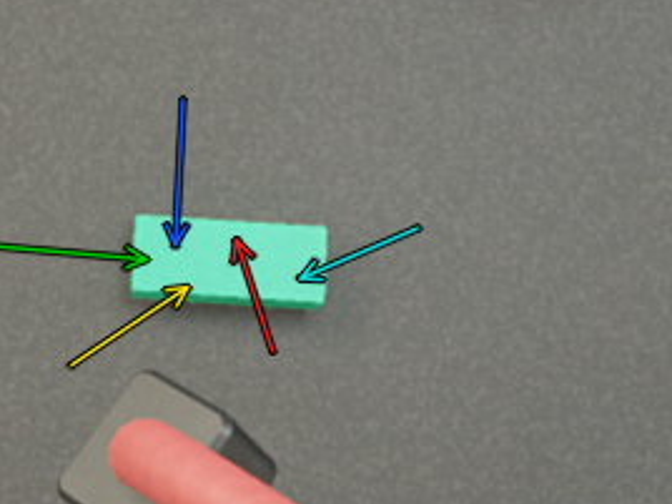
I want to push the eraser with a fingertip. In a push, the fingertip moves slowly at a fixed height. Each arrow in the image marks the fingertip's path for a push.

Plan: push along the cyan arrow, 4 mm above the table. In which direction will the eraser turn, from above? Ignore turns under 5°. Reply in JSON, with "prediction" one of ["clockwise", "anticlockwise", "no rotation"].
{"prediction": "clockwise"}
